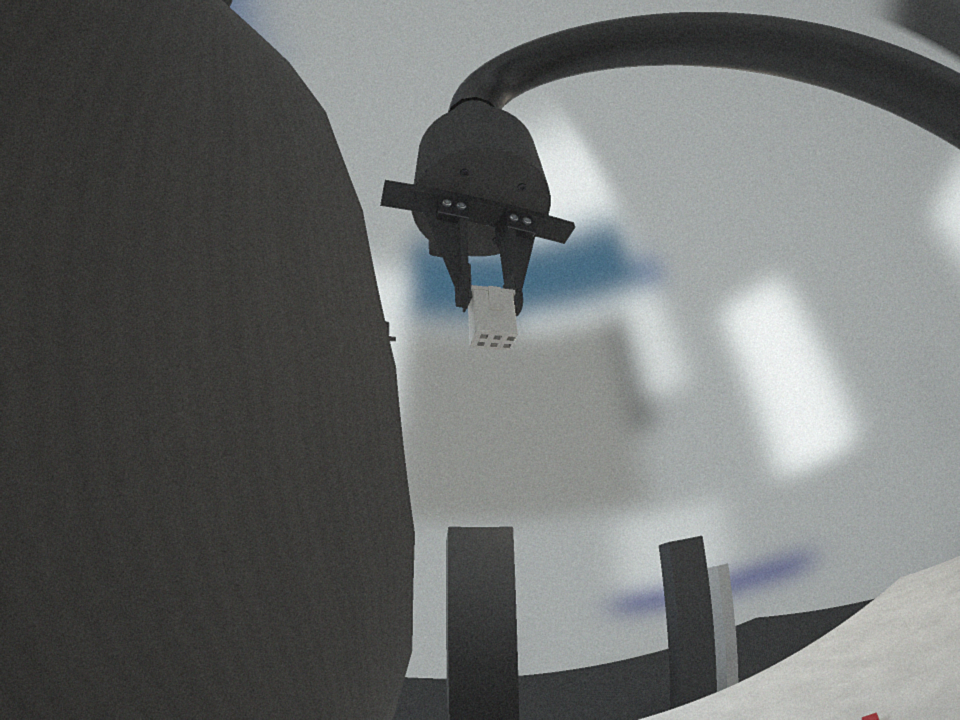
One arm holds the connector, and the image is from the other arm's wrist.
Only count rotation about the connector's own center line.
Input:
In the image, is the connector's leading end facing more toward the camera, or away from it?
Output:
toward
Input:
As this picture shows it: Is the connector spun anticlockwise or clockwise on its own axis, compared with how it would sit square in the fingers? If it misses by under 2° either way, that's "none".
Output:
anticlockwise
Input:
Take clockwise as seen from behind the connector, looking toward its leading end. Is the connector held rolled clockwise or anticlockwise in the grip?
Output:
clockwise
